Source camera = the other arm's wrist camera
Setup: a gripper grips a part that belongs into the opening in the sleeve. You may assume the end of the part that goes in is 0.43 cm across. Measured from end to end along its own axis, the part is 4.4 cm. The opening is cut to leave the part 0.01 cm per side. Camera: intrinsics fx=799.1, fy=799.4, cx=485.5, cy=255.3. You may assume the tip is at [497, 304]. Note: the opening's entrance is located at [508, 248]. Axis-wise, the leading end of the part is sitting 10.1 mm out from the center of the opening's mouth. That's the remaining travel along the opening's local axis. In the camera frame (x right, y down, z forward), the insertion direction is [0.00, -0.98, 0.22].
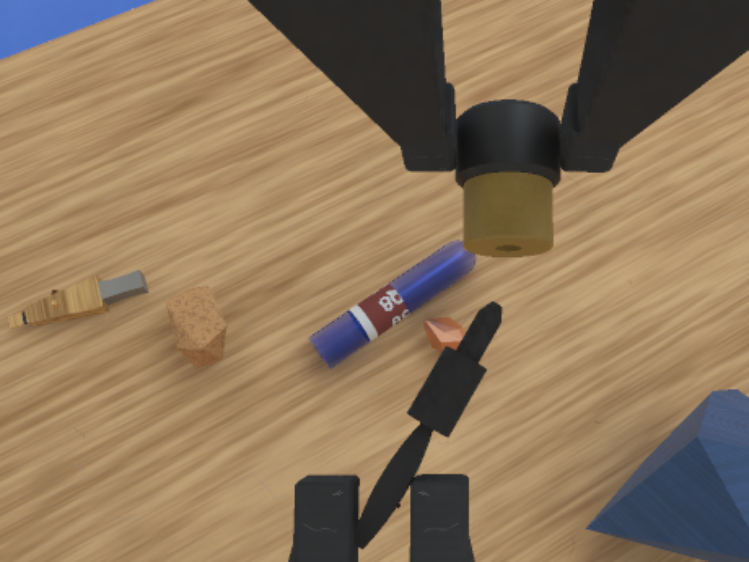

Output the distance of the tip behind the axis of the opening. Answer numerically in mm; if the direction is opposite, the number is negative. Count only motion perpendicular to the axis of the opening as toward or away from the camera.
-2.3
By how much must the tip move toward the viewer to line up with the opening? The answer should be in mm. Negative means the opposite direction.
-2.3
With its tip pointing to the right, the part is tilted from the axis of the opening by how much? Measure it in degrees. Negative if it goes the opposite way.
29.9
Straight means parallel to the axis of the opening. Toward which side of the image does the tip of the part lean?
Right
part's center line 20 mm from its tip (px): [436, 409]
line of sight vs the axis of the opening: 76.8 degrees
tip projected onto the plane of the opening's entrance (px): [497, 245]
